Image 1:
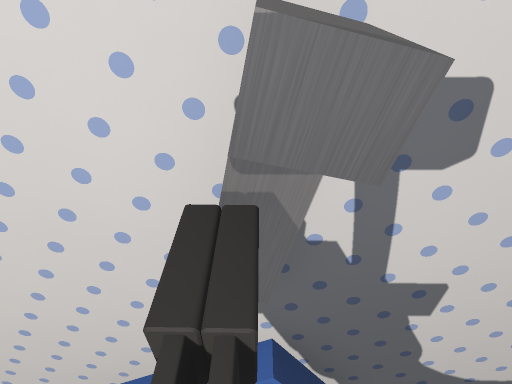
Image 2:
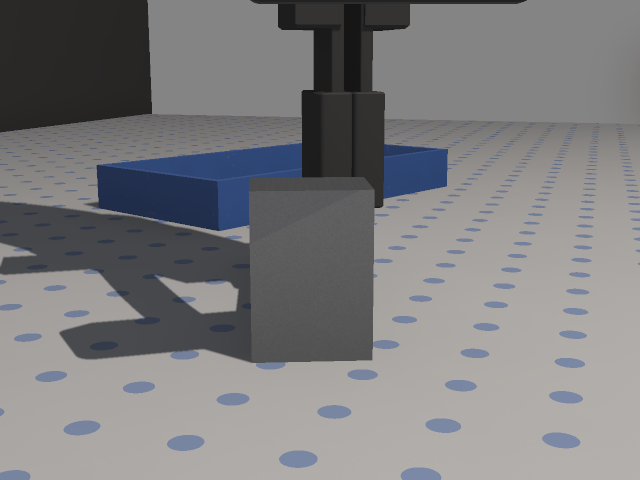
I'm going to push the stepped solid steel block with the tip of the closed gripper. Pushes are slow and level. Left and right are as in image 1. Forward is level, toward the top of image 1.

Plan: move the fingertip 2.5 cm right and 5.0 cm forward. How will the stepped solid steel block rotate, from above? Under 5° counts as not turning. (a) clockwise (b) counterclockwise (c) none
a

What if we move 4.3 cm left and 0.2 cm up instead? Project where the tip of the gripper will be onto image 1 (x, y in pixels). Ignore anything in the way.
[75, 238]
